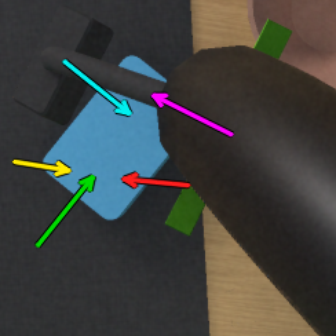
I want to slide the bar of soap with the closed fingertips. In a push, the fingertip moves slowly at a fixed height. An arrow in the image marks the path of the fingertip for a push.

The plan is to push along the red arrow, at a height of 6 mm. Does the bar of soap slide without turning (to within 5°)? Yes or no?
No
